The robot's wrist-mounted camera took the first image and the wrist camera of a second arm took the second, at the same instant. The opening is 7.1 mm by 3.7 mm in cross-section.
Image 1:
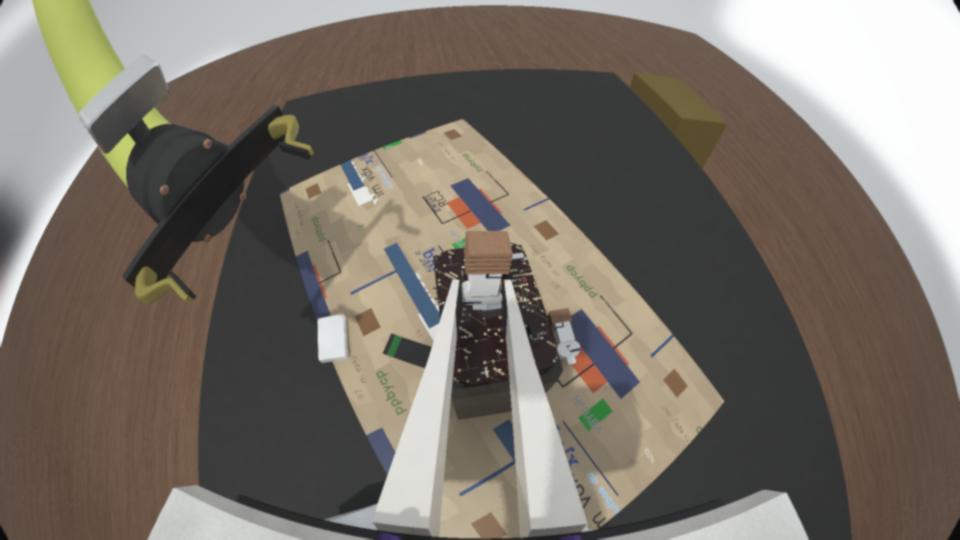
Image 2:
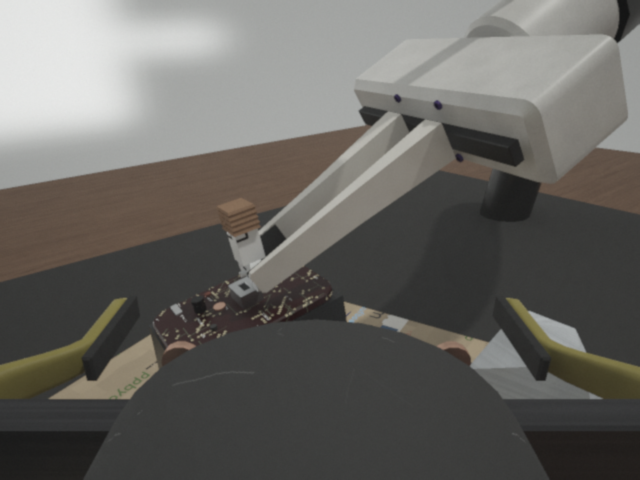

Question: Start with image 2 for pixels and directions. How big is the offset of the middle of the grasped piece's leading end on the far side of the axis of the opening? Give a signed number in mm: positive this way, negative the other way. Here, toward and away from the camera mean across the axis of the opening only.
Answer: -7.0
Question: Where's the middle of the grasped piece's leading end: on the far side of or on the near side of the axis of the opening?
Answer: Near side
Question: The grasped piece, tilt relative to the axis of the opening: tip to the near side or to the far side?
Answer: Near side
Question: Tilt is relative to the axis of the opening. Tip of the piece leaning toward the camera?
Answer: Yes
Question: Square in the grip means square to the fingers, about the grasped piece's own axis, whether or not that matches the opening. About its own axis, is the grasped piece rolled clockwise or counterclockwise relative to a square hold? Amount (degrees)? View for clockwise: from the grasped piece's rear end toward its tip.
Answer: 6 deg counterclockwise
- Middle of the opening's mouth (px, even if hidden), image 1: (494, 298)
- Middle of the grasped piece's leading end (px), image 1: (479, 307)
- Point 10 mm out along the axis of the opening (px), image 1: (495, 286)
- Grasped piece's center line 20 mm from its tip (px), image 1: (482, 282)
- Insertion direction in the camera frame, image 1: [0.00, 0.66, 0.76]
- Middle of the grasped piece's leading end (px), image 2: (258, 288)
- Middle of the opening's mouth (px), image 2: (244, 286)
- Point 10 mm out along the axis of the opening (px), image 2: (240, 270)
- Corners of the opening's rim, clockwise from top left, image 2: (238, 285), (244, 282), (250, 287), (244, 290)
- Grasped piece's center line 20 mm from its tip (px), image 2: (248, 253)
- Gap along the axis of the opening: 0.4 mm
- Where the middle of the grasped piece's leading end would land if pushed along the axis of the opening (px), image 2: (259, 289)
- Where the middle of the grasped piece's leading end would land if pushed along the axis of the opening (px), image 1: (479, 307)
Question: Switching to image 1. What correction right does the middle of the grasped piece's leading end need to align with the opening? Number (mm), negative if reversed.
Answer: 7.8
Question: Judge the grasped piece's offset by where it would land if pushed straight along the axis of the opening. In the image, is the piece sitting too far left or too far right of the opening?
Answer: Left
